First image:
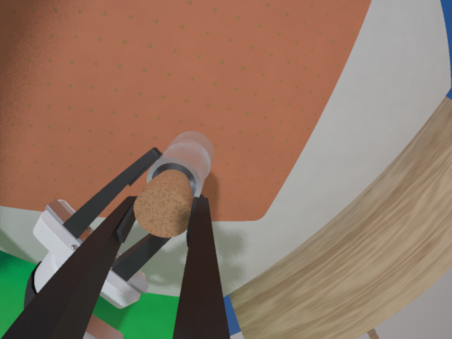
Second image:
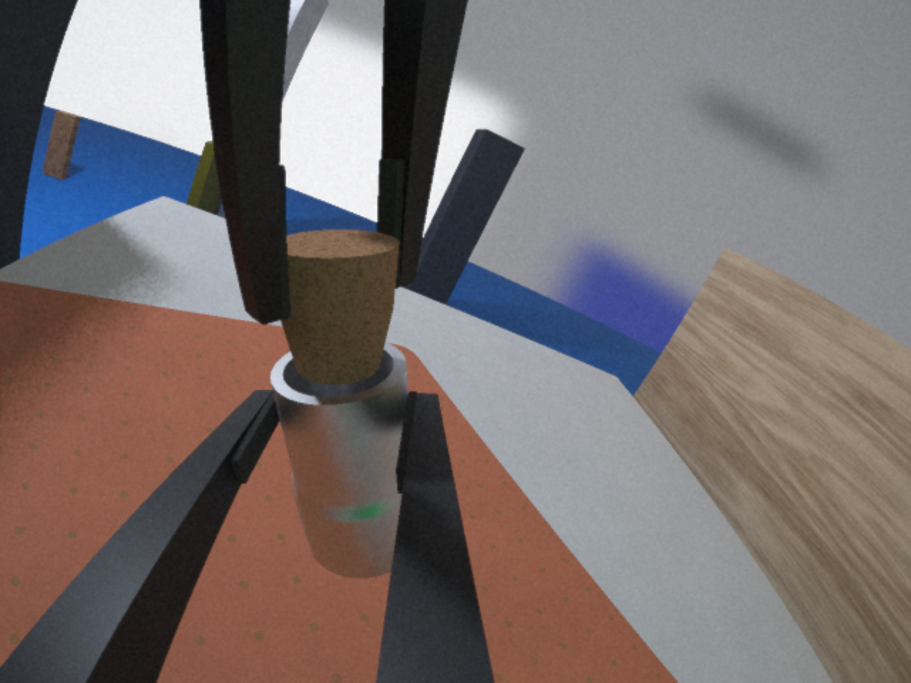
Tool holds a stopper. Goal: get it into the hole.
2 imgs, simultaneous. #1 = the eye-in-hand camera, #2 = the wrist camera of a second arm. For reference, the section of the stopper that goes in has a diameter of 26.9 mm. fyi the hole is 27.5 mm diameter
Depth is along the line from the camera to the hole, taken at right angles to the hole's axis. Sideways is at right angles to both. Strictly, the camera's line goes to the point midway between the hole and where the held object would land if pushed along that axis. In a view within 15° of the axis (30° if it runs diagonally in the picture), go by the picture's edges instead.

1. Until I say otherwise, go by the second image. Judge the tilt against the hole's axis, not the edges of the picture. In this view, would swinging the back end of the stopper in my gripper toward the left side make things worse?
No

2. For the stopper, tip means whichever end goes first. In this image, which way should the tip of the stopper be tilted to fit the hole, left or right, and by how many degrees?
Right, 4.1 degrees
